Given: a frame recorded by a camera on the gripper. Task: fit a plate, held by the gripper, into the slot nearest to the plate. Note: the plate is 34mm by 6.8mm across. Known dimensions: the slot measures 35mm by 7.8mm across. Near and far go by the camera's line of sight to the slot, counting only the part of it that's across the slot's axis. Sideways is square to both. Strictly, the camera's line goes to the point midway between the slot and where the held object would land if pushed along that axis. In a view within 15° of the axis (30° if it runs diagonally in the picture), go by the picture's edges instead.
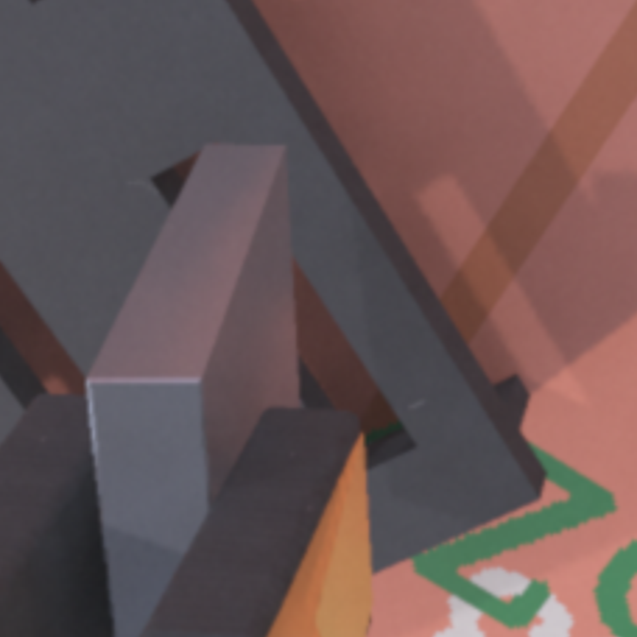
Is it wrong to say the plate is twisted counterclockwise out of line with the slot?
Yes
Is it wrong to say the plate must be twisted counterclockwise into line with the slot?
No
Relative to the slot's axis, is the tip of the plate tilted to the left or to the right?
left
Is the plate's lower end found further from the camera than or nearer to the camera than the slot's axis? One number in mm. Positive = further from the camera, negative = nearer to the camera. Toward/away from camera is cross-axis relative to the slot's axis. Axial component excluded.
-3
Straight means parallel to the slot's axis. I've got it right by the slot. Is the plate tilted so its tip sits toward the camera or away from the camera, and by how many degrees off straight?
Tip away from the camera, 9°
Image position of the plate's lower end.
(257, 332)
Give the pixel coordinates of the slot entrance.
(288, 317)
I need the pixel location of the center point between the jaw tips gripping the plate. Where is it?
(209, 511)
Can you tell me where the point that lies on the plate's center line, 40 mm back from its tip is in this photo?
(203, 508)
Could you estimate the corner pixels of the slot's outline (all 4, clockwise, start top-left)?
(149, 178), (217, 141), (417, 447), (352, 477)
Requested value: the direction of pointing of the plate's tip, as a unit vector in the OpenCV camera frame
[-0.09, -0.45, 0.89]
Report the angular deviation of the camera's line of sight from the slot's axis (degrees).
27°
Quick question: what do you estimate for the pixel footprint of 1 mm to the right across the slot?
10.7
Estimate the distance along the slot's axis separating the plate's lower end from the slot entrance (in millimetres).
12 mm
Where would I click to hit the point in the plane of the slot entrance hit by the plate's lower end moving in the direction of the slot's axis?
(287, 281)
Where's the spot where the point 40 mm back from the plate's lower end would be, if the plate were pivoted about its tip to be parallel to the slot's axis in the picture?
(126, 552)
